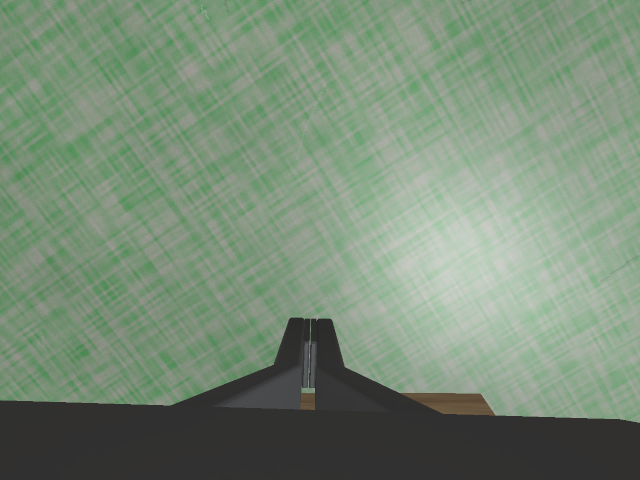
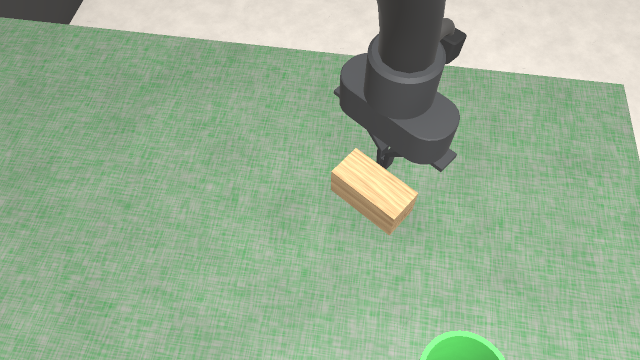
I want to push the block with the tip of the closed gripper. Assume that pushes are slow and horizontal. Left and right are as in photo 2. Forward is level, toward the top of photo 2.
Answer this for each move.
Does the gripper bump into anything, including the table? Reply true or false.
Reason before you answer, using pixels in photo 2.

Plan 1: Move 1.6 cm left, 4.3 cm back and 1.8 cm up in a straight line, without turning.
Path of the gripper's tip: (384, 163) to (372, 190)
Height above the table: 0.7 cm to 2.5 cm
After 1.8 cm, a finger hits the block at (386, 170).
Answer: true
